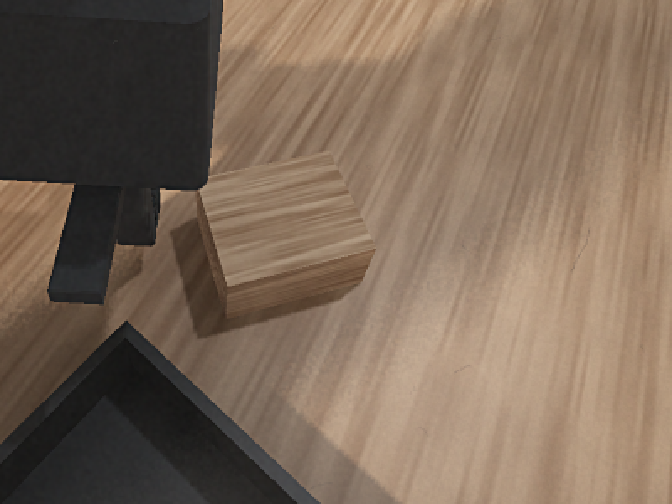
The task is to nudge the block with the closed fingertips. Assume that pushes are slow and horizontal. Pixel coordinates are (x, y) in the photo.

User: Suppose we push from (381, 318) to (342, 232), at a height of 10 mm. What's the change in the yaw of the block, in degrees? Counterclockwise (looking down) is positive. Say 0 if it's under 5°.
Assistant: 35
